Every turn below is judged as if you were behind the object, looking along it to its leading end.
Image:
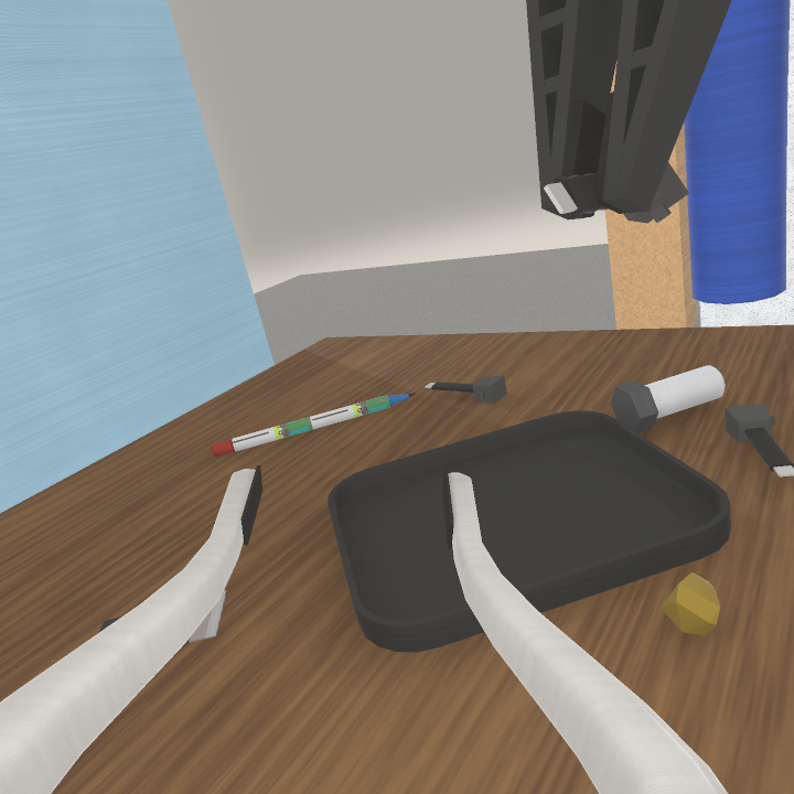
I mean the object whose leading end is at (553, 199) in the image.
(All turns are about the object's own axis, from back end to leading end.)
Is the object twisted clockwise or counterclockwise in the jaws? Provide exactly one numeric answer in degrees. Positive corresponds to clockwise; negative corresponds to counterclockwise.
30
